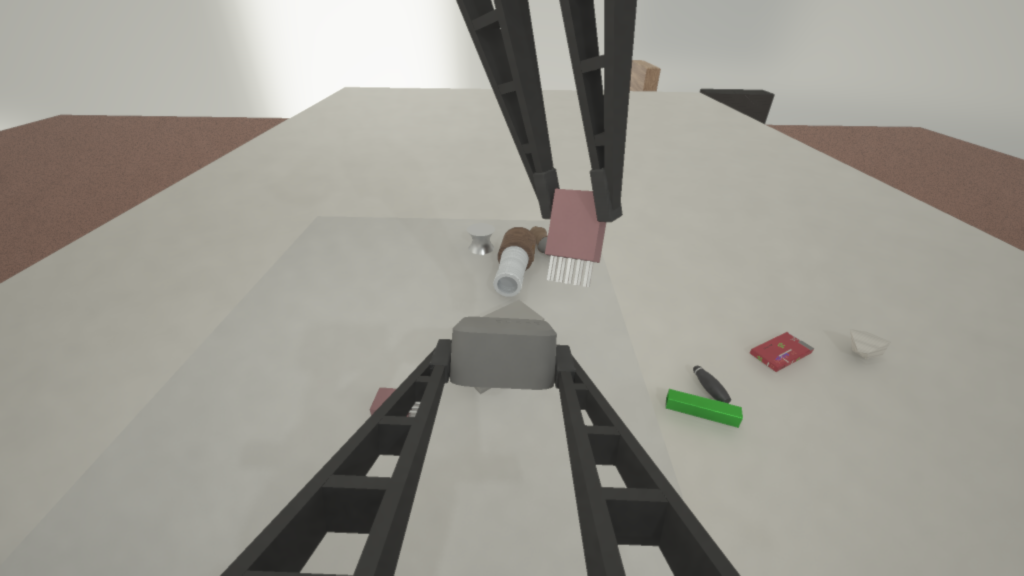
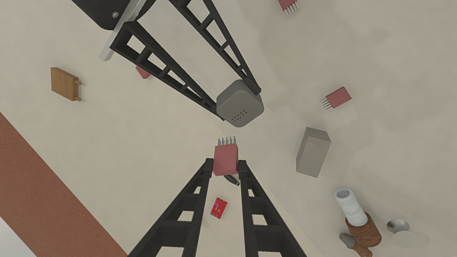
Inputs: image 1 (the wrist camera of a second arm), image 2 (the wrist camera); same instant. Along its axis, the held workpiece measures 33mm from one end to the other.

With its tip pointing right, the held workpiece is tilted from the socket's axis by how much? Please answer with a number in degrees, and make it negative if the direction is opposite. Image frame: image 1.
-6
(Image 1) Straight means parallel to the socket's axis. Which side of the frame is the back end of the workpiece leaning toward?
Right
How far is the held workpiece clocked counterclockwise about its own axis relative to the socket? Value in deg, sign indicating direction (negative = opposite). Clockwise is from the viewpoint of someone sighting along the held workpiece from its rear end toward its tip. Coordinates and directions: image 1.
-29
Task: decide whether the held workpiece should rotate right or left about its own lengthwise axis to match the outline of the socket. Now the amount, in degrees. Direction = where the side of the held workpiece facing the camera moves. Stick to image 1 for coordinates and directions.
Right, 29°
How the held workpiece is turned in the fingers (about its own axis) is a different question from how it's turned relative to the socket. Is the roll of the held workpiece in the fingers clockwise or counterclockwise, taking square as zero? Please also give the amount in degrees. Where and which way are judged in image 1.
Counterclockwise, 18°
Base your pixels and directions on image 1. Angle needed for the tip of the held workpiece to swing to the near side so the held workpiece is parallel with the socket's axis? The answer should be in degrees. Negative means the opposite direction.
1
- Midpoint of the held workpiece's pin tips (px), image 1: (568, 283)
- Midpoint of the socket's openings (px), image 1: (518, 322)
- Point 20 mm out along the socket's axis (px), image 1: (521, 267)
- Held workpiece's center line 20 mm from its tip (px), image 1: (577, 229)
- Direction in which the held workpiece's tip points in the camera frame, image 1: [-0.16, 0.99, 0.04]
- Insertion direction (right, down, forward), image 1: [-0.05, 1.00, 0.01]
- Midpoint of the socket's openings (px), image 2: (239, 116)
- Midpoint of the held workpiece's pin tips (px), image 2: (227, 138)
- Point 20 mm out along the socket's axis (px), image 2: (241, 132)
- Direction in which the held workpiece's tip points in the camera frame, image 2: [0.03, -0.72, 0.69]
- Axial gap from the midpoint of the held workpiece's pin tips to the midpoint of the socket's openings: 15.0 mm
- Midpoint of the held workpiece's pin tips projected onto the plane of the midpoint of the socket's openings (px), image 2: (226, 127)
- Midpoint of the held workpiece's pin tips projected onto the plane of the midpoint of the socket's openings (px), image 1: (565, 324)
